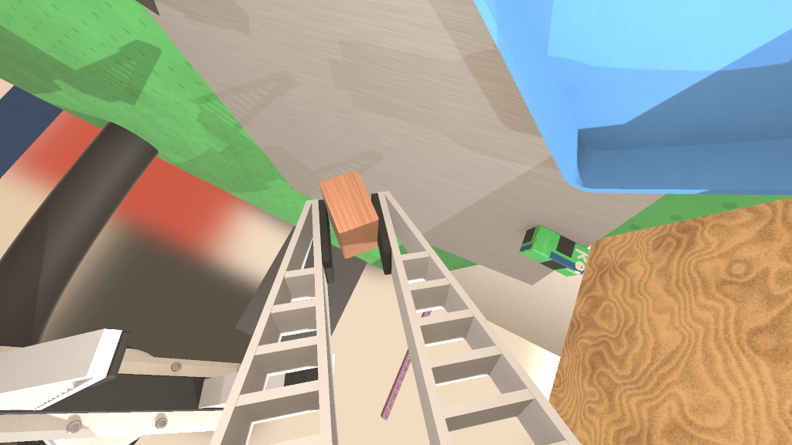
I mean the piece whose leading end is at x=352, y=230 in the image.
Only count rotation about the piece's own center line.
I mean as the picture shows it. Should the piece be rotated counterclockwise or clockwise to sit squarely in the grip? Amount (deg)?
clockwise, 13°
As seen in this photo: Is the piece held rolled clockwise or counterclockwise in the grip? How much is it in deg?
counterclockwise, 13°
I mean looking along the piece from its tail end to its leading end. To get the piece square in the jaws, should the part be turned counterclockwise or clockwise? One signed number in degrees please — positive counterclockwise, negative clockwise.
-13
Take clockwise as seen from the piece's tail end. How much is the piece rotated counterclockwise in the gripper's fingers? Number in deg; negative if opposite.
13
